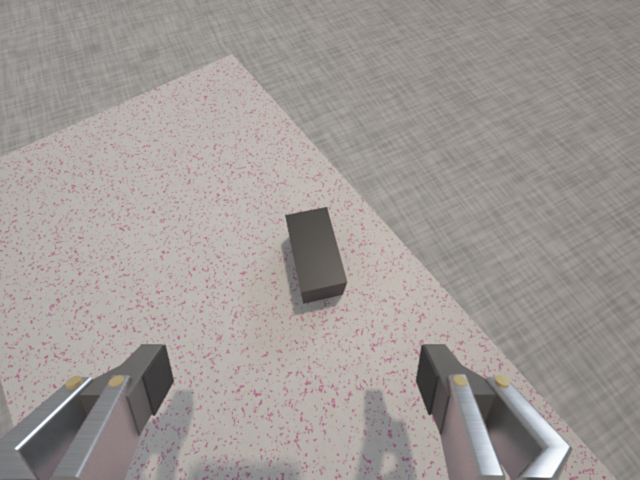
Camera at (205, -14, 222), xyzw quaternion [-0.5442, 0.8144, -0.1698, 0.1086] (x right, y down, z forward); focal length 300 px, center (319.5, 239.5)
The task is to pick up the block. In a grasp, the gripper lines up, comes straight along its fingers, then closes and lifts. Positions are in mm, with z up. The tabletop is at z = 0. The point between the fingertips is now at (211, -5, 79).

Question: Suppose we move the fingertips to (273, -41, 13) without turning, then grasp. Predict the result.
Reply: It's held firmly, and lifts cleanly.

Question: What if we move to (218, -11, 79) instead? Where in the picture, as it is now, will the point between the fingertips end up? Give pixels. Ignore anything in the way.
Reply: (301, 340)

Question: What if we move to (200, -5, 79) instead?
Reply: (303, 387)
